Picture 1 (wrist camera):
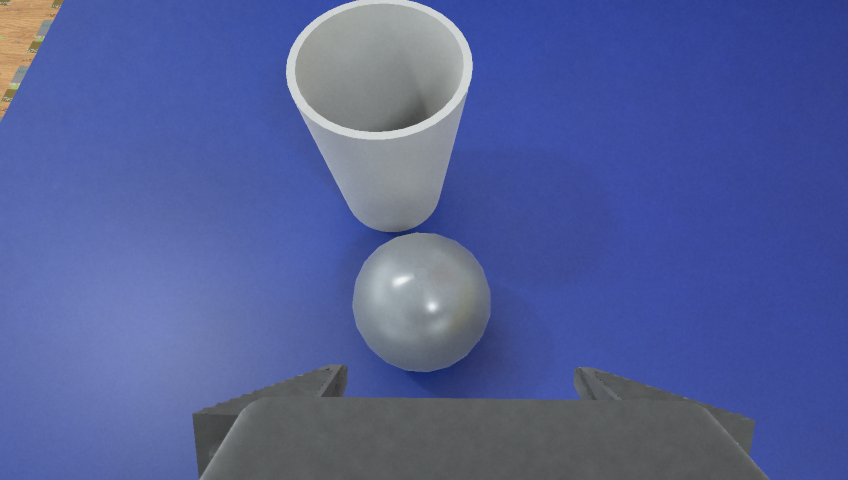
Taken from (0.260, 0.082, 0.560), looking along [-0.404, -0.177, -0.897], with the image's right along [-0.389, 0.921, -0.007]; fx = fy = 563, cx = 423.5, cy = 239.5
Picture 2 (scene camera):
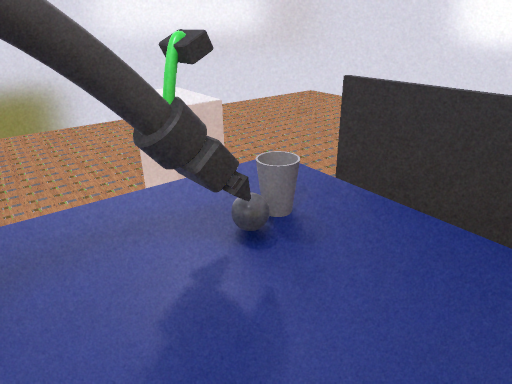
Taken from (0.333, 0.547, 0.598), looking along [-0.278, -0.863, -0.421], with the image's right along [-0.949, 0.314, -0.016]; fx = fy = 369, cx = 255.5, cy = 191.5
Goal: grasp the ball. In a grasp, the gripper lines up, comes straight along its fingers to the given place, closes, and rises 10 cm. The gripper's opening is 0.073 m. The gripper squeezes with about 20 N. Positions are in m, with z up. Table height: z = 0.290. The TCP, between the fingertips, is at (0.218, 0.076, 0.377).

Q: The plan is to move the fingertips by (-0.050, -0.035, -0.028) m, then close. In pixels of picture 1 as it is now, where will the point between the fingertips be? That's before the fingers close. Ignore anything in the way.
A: (421, 246)

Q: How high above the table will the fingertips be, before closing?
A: 0.059 m

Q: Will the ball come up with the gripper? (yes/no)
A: no

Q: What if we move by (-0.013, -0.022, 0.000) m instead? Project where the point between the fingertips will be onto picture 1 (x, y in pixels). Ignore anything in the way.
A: (412, 314)

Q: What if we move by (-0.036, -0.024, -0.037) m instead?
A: (432, 292)

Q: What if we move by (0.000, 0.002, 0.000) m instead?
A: (467, 377)

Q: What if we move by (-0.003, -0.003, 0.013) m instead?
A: (458, 351)
